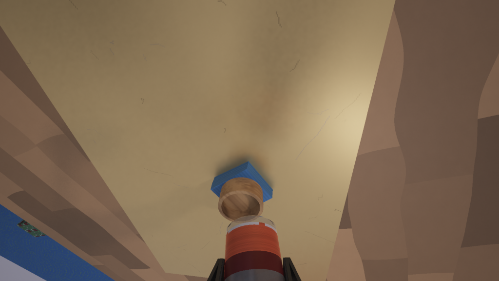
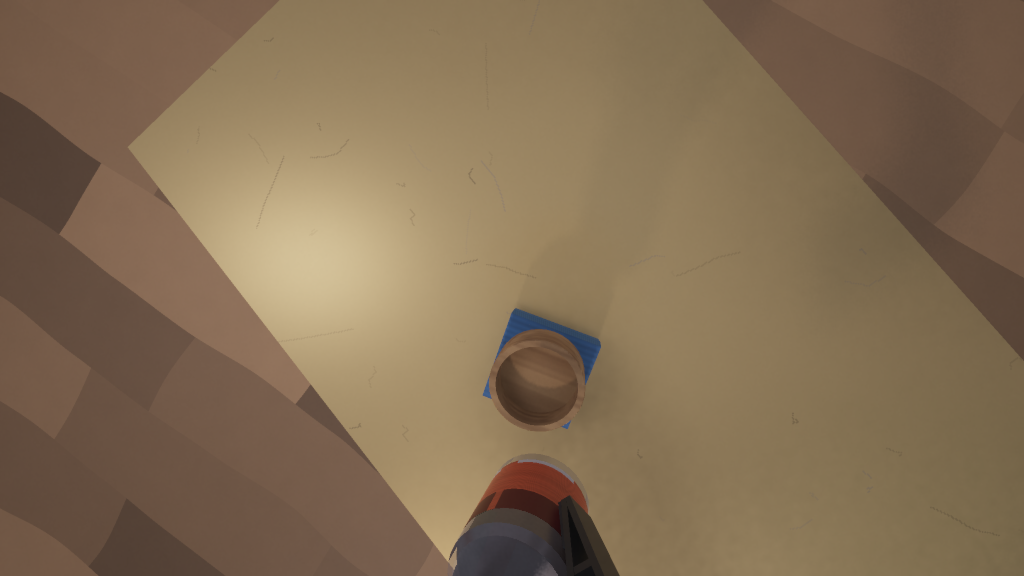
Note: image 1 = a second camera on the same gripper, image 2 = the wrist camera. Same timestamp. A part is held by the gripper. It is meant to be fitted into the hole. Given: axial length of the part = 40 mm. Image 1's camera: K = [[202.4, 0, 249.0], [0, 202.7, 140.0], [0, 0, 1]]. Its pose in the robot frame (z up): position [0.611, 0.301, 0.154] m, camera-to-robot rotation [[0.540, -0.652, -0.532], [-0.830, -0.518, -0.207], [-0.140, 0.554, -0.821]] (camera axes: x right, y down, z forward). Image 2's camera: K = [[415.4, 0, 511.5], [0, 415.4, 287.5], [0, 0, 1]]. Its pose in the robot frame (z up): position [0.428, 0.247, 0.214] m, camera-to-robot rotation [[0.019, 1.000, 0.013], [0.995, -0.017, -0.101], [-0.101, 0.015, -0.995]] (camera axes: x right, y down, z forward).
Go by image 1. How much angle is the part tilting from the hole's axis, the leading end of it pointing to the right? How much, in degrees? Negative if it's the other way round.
-4.0
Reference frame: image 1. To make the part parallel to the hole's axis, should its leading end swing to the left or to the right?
right
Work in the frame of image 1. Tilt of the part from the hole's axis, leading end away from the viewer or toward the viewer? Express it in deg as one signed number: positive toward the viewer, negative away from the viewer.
6.5
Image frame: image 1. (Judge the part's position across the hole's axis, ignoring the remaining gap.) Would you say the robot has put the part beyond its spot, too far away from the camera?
No
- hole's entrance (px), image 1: [240, 207]
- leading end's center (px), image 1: [251, 228]
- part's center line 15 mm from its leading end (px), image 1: [252, 251]
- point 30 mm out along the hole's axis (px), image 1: [238, 238]
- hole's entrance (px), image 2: [536, 386]
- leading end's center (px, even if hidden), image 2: [539, 498]
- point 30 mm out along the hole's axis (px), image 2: [528, 420]
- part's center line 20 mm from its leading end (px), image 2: [525, 538]
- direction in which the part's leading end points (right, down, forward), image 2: [0.27, -0.10, 0.96]
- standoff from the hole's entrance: 37.9 mm
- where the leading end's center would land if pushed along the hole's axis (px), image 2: [547, 440]
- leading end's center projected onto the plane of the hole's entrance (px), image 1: [251, 189]
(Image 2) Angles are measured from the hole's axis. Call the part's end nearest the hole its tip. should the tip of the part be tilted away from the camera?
no
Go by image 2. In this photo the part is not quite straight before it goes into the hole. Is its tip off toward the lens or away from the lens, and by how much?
Away from the lens, 2.2°
